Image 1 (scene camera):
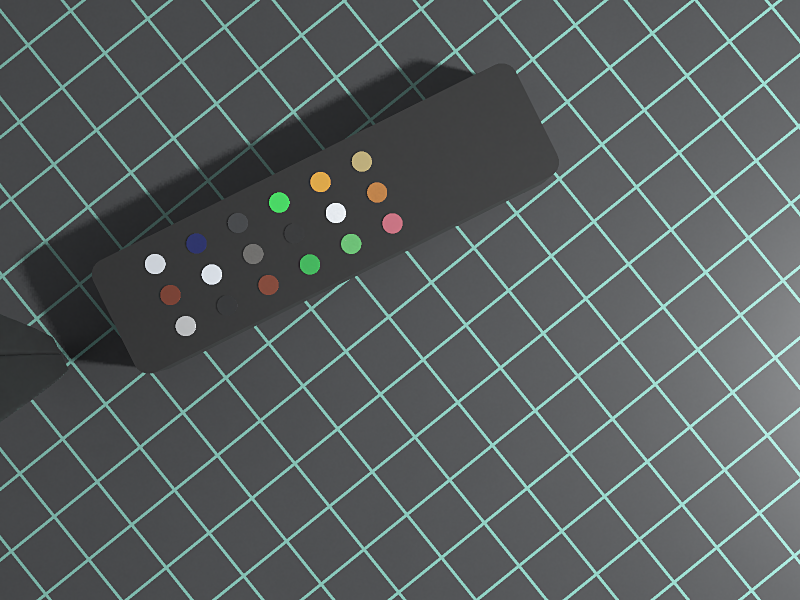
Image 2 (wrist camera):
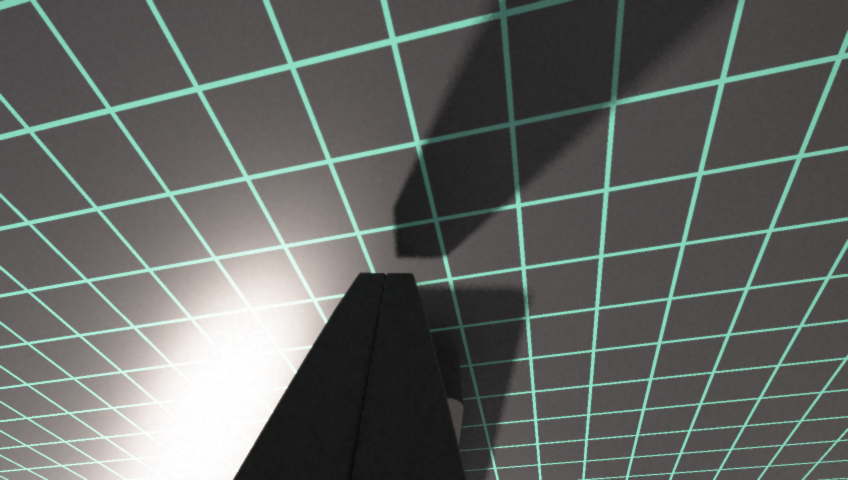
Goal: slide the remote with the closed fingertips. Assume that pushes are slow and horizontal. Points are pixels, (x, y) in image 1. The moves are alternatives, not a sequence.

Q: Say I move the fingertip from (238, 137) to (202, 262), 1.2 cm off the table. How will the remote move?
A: It slides, and turns counterclockwise by about 15° (seen from above).

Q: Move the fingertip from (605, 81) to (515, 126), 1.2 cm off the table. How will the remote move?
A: It slides along with almost no turn.

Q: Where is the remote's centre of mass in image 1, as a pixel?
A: (327, 221)

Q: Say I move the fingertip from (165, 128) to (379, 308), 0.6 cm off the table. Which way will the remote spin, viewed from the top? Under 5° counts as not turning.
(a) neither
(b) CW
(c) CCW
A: c

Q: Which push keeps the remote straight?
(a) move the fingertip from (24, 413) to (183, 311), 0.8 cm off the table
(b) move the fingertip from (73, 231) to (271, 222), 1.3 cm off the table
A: (a)

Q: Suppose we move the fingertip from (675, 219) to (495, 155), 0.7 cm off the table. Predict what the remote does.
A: It slides, and turns counterclockwise by about 15° (seen from above).

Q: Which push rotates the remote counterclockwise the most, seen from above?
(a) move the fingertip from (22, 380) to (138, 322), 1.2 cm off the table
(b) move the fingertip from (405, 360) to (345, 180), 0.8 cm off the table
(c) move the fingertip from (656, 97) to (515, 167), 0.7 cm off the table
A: (b)

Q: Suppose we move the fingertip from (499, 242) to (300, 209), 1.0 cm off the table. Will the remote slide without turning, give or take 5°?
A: No.
